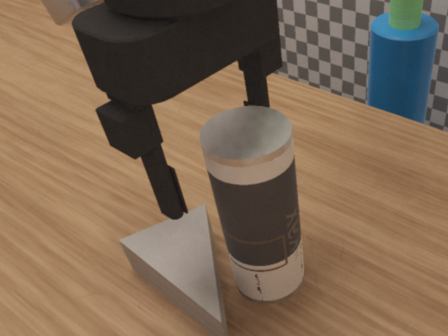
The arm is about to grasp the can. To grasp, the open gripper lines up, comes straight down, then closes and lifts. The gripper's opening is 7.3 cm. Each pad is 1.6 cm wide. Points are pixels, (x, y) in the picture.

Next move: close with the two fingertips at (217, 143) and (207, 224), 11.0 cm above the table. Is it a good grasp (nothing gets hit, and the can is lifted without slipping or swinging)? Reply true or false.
false
